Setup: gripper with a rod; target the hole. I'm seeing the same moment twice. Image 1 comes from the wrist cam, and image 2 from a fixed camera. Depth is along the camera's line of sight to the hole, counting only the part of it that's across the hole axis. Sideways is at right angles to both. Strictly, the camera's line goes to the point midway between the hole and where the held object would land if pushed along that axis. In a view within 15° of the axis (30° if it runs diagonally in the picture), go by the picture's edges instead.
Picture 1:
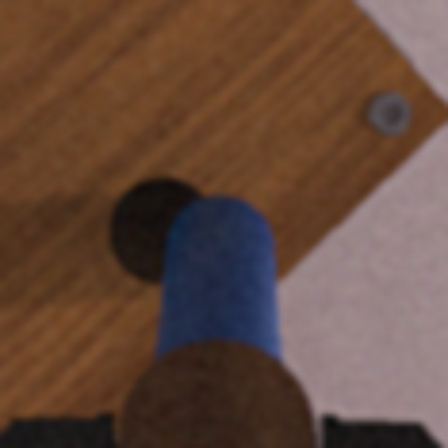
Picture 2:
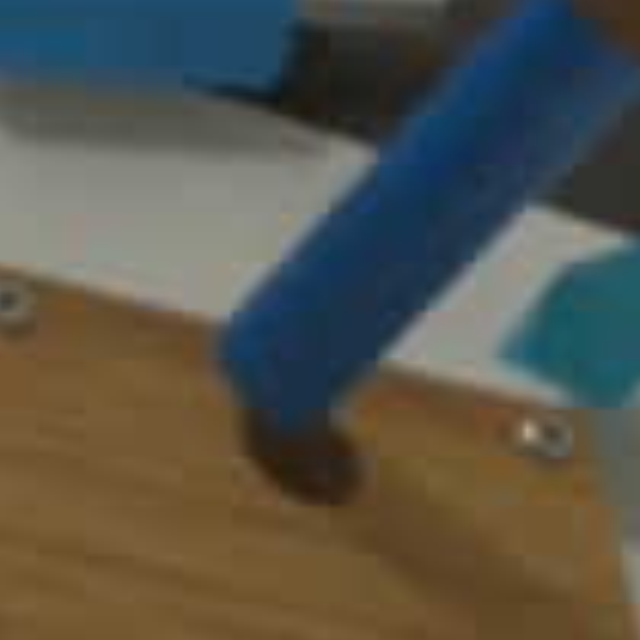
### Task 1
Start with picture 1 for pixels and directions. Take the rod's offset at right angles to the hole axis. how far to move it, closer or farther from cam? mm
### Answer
closer, 3 mm
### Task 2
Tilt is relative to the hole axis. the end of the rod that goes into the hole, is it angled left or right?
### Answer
right
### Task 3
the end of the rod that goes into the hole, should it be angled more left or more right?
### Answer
left
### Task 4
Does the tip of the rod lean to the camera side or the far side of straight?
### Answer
It leans to the camera side, by 2°.
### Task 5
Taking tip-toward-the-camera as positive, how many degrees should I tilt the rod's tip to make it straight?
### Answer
-2 degrees
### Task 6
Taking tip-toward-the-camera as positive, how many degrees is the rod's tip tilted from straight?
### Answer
2 degrees
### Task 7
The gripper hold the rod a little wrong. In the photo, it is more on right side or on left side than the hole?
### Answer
Right side
